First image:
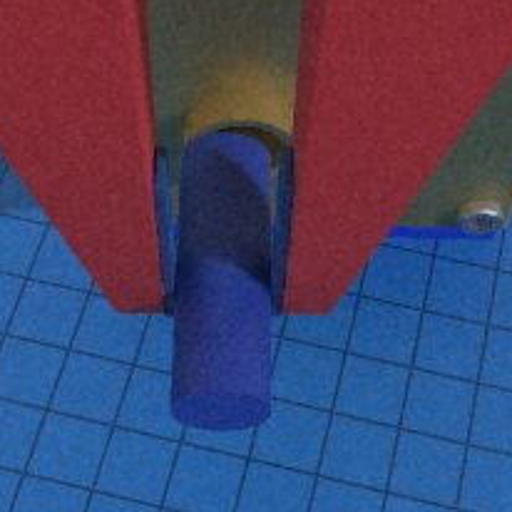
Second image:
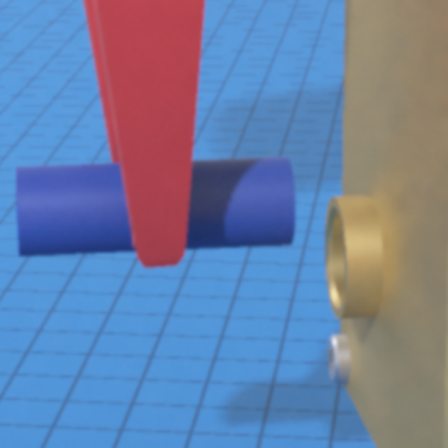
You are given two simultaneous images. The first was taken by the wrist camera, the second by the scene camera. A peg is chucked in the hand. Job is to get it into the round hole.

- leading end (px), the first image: (225, 159)
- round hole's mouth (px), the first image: (241, 155)
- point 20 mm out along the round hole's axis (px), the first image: (239, 292)
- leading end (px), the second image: (288, 200)
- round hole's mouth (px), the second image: (335, 257)
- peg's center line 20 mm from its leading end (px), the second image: (124, 207)
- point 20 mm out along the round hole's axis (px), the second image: (172, 264)
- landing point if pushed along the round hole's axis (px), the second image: (333, 199)
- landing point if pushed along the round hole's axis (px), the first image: (226, 122)

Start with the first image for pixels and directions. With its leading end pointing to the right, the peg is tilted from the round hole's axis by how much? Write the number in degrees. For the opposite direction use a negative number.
0

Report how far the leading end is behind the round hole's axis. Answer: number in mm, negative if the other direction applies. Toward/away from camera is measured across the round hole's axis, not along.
-7

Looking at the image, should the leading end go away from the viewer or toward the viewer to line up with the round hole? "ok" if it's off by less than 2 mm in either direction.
away

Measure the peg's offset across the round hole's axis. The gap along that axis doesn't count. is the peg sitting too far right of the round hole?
no
